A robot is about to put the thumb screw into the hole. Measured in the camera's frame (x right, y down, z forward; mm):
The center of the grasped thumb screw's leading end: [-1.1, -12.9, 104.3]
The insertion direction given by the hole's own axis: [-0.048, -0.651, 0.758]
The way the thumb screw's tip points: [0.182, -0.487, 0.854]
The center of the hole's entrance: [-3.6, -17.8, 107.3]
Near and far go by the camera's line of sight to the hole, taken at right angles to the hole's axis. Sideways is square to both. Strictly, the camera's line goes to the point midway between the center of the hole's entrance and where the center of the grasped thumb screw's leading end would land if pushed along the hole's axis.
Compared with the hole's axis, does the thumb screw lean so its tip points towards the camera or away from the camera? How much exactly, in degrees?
12° away

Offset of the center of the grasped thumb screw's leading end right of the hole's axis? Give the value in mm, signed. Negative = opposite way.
2

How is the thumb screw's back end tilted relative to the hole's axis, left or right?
Left
